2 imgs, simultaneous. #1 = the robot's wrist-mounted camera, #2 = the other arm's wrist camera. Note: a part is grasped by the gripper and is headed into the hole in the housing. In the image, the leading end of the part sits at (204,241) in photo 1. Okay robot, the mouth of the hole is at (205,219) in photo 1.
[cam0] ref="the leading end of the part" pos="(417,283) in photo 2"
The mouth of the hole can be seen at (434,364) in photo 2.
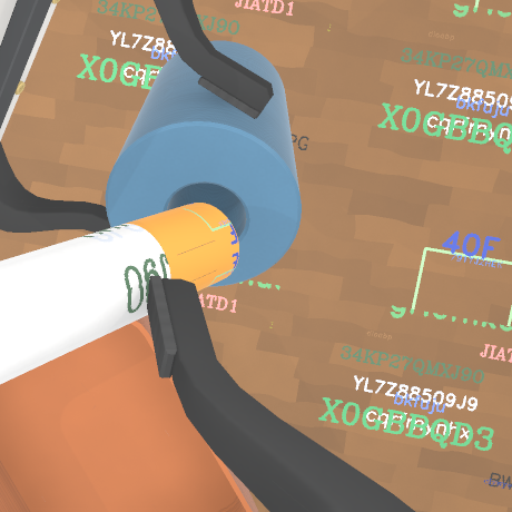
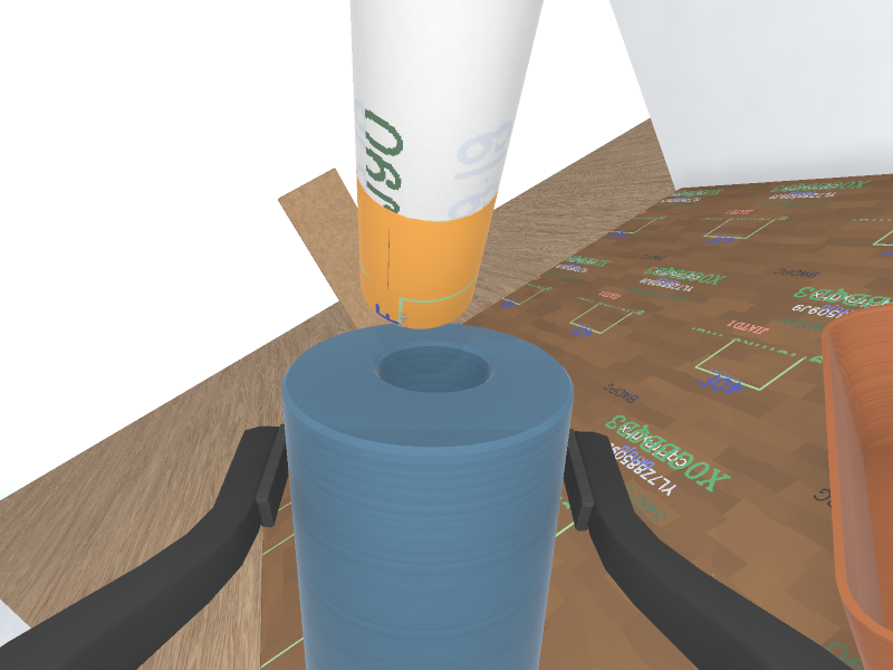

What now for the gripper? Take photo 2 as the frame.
Tilt the part's tail end 4° left and 35° to the far side, pivoting on its tip. Move the part 3.0 mm right and 0.7 mm to the far side. Then guide it straight in.
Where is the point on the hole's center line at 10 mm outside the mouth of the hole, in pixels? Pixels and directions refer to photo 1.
(202,241)
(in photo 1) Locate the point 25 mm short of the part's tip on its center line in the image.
(128,270)
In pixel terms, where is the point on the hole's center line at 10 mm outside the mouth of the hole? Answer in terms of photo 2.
(435,309)
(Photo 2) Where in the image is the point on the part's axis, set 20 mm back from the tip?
(427,188)
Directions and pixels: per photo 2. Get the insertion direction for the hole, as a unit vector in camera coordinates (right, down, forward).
[-0.03, 0.93, 0.37]
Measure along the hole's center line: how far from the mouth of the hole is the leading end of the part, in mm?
14.6 mm
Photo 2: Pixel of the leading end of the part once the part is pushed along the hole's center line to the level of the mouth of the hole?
(416,365)
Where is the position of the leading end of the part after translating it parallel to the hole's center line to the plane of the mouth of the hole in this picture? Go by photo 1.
(209,209)
